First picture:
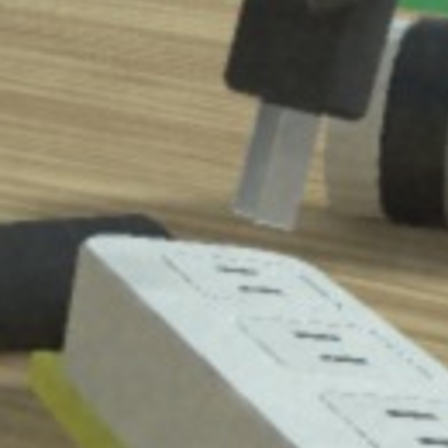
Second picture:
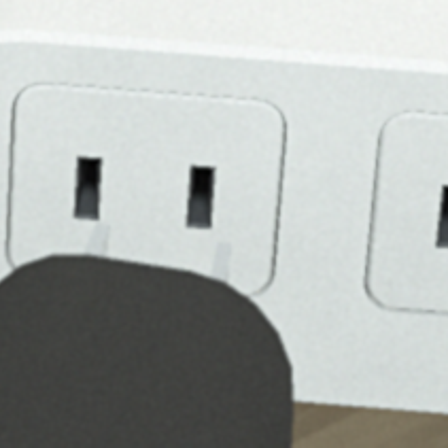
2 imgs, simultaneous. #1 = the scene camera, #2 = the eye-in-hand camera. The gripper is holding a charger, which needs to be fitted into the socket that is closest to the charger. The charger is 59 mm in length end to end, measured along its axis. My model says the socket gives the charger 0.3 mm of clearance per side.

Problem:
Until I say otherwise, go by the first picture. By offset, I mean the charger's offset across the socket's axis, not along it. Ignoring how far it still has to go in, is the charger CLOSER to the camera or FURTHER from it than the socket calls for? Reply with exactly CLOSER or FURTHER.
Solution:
CLOSER
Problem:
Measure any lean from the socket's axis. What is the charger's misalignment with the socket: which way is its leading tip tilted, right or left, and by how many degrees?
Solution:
Left, 4 degrees
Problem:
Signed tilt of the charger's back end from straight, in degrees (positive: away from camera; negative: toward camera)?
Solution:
+8°
